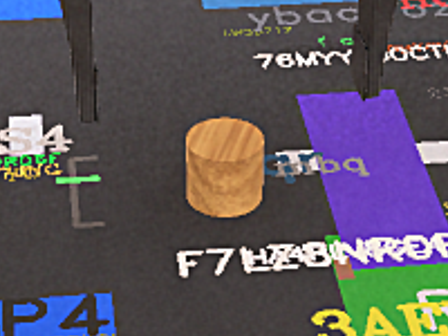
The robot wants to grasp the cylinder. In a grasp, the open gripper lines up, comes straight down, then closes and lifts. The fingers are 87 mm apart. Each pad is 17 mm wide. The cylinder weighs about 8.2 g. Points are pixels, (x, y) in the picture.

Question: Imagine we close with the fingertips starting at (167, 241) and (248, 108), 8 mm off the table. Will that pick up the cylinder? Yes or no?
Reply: Yes
